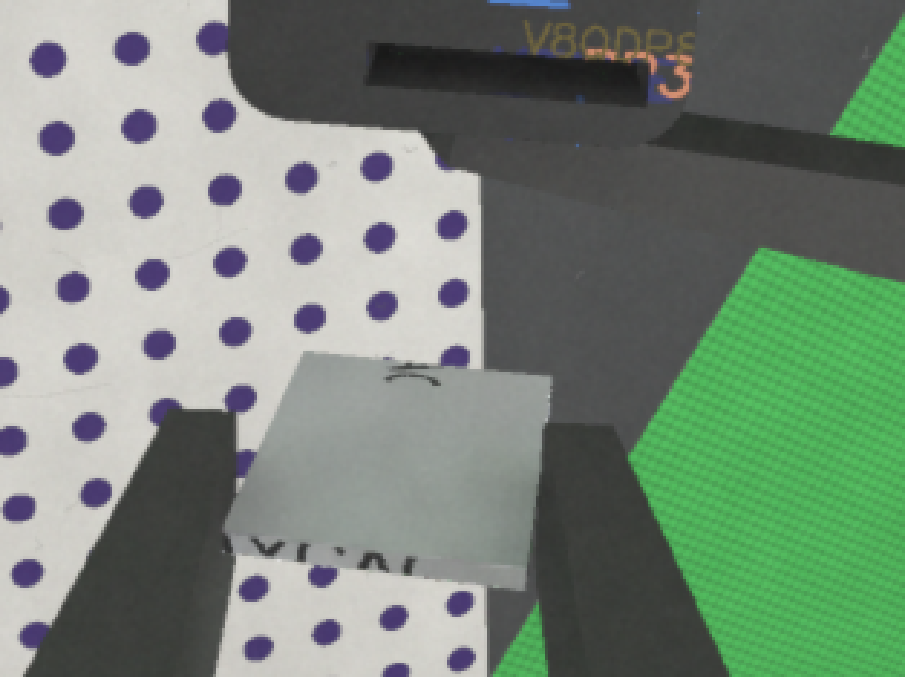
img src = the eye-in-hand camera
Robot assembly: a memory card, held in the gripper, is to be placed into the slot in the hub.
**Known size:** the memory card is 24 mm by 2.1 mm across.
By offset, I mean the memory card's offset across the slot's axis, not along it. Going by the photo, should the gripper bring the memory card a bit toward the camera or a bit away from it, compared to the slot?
A bit toward the camera, 29.3 mm.
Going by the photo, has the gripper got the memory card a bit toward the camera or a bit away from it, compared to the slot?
A bit away from the camera, 29.3 mm.
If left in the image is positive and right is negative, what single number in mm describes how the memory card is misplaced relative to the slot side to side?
+5.5 mm
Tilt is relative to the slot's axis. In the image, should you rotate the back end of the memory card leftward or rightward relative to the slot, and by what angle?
Rightward, 5°
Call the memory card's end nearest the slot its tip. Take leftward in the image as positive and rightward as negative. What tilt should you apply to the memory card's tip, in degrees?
5°
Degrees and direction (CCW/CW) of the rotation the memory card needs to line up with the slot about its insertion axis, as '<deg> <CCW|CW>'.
2 CW
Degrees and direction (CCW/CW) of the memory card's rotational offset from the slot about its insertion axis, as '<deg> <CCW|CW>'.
2 CCW
